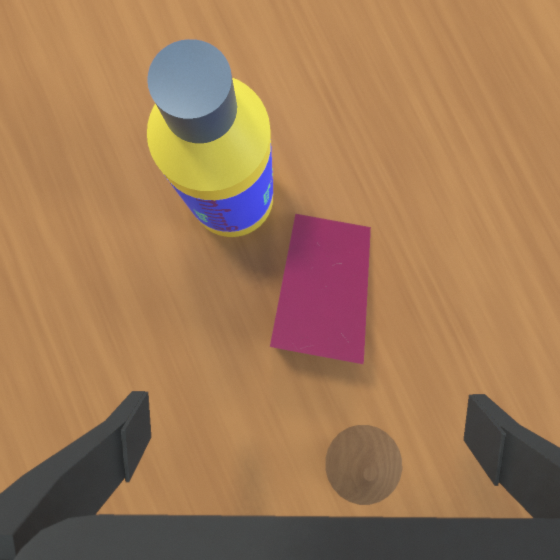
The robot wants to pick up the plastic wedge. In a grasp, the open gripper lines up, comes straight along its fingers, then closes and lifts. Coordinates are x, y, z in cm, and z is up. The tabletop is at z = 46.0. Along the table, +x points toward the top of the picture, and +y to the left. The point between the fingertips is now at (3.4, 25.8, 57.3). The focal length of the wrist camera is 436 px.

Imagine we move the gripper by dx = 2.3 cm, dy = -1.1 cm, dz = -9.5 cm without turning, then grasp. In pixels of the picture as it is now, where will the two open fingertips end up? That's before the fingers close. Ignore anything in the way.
(220, 340) and (412, 341)

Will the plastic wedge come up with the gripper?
Yes.
